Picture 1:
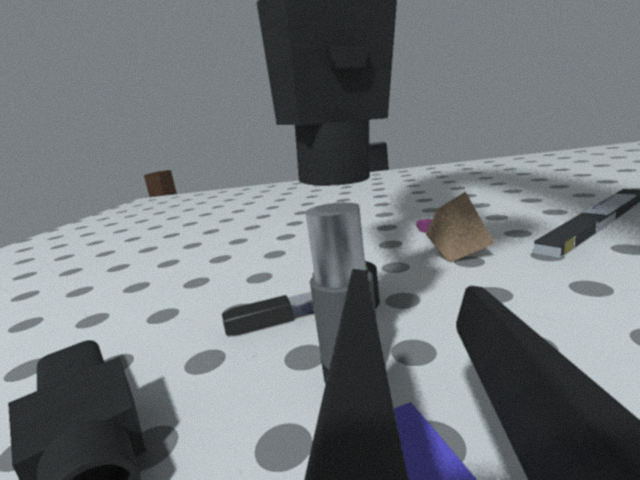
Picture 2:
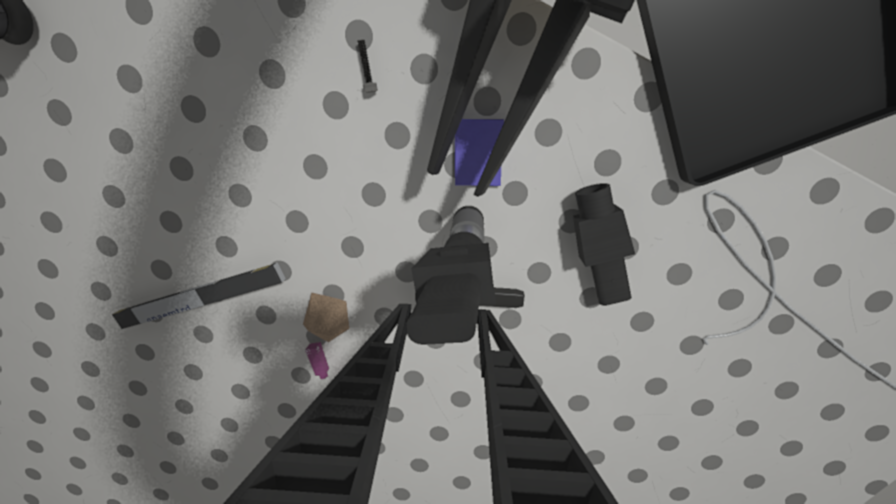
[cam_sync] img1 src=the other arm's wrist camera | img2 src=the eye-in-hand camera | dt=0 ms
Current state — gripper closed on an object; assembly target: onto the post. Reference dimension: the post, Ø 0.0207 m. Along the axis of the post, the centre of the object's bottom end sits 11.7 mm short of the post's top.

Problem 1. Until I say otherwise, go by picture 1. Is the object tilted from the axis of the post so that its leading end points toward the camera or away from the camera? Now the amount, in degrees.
Away, 1.9°
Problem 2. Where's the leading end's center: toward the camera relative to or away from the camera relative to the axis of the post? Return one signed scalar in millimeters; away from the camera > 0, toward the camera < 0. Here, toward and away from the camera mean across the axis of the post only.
-4.5
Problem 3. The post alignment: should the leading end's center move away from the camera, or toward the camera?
Away
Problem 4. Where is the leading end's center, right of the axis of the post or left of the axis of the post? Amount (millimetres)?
Right, 2.0 mm
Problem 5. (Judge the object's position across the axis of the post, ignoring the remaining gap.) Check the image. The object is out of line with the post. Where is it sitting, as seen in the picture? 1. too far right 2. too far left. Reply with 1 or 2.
1
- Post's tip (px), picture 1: (332, 208)
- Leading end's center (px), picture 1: (334, 178)
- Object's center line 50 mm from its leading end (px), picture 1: (327, 19)
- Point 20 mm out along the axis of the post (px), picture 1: (325, 155)
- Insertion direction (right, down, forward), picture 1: [0.13, 0.95, 0.29]
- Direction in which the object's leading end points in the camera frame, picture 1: [0.06, 0.94, 0.33]
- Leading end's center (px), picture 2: (464, 251)
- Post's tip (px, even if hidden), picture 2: (465, 252)
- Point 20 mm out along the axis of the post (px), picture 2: (464, 264)
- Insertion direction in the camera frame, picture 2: [0.07, -0.35, 0.93]
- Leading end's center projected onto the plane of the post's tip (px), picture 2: (465, 244)
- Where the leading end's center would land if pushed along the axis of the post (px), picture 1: (337, 210)
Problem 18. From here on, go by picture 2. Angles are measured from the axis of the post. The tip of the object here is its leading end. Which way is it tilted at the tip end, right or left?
right
